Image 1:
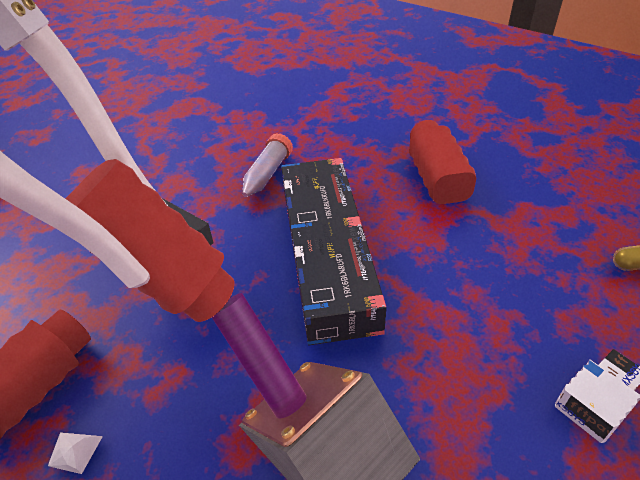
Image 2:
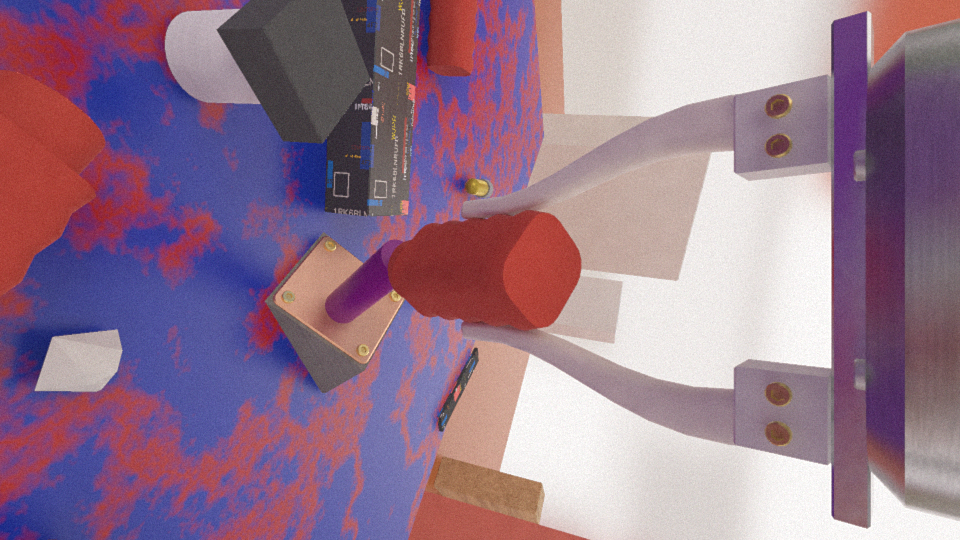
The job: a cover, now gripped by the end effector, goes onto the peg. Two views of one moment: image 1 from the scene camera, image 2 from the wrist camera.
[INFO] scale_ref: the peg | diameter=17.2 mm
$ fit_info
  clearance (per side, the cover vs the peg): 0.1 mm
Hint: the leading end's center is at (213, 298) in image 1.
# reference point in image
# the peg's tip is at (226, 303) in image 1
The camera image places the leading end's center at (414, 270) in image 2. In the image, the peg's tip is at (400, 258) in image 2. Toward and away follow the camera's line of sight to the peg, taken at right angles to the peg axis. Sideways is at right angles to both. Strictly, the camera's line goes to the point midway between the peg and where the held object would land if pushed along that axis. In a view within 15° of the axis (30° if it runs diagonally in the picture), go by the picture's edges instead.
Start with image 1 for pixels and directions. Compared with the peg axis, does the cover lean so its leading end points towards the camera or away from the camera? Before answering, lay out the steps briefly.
If it were straight, the cover would be seen about 81° from end-on
It's seen about 63° from end-on
Its rear end leans 81 - 63 = 18° towards the camera, so its leading end points away from the camera
Final answer: away
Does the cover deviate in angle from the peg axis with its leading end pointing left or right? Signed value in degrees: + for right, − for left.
14
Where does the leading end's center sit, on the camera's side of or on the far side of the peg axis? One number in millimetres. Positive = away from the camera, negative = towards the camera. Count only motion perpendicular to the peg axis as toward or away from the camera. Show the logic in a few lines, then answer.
Image 1: leading end at (213, 298), peg at (226, 303)
Image 2: leading end at (414, 270), peg at (400, 258)
Let g be the gap along the axis, d the offset away from image 1's camera, and s the offset to the right in image 1
s ≈ -3.4 mm
In image 1 it looks 4.9 mm out along the axis: 0.98 g + 0.18 d = 4.9
In image 2 it looks 7.2 mm across the axis (down is positive): -1.0 d + 0.03 s = 7.2
Solving: g = 6.3 mm, d = -7.3 mm
Final answer: -7.3
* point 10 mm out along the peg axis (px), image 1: (214, 285)
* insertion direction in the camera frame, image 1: [0.50, 0.85, 0.15]
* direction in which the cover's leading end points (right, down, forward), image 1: [0.58, 0.65, 0.50]
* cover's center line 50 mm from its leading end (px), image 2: (498, 270)
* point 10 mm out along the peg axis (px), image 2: (412, 247)
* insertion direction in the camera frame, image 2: [-0.61, 0.40, 0.68]
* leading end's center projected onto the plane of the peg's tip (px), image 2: (406, 276)
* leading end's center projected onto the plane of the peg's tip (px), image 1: (221, 310)
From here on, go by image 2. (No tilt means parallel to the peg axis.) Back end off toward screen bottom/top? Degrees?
Toward screen bottom, 18°
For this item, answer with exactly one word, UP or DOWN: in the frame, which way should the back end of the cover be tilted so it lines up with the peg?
UP
